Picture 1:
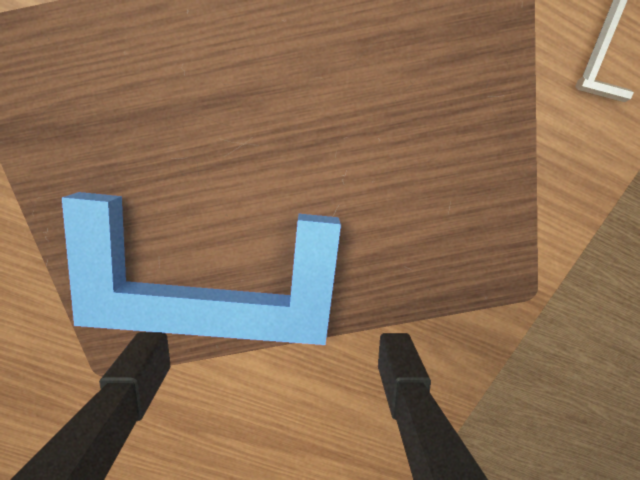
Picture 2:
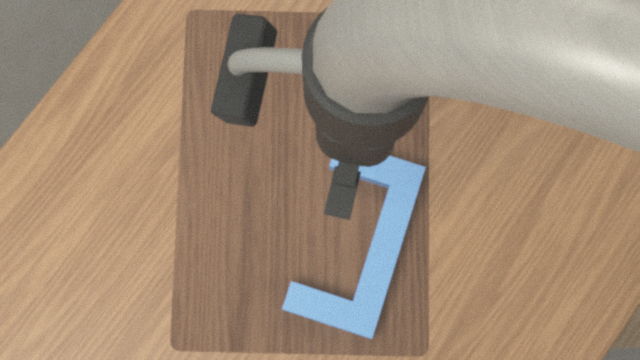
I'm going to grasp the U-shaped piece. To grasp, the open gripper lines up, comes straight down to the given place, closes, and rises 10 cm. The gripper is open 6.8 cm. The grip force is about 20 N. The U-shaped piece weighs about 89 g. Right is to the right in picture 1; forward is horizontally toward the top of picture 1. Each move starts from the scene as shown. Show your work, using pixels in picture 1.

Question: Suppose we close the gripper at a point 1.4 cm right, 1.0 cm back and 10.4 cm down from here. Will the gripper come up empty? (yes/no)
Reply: Open fingertips: [256, 263] and [370, 264]
Their height above the table: 0.9 cm
Way in: clear.
The fingers overlap it by 0.7 cm from their tips.
Width at the pads: 2.4 cm
Once gripped, the pads press on it about 5° from head-on.
Weight: about 89 g
Center of mass: [206, 287], 6.8 cm horizontally from the middle of where it's gripped
The pads can hold that.
Answer: no

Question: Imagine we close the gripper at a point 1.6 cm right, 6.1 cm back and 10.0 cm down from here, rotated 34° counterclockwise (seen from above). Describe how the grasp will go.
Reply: Open fingertips: [271, 367] and [363, 314]
Their height above the table: 1.3 cm
Way in: clear.
The fingers overlap it by 0.3 cm from their tips.
They meet a corner or a slope.
That's too steep for friction to hold.
Answer: It slips out as the fingers close.

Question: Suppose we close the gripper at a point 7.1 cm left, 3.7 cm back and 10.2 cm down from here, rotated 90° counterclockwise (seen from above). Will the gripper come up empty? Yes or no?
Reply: Open fingertips: [179, 356] and [169, 255]
Their height above the table: 1.0 cm
Way in: clear.
The fingers overlap it by 0.6 cm from their tips.
Width at the pads: 2.4 cm
Once gripped, the pads press on it about 5° from head-on.
Weight: about 89 g
Center of mass: [206, 287], 2.4 cm horizontally from the middle of where it's gripped
The pads can hold that.
Answer: No

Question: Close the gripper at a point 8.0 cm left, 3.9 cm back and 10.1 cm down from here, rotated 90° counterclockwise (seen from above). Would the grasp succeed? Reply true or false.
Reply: Open fingertips: [163, 359] and [152, 258]
Their height above the table: 1.2 cm
Way in: clear.
The fingers overlap it by 0.4 cm from their tips.
Width at the pads: 2.4 cm
Once gripped, the pads press on it head-on.
Weight: about 89 g
Center of mass: [206, 287], 3.2 cm horizontally from the middle of where it's gripped
The pads can hold that.
Answer: true
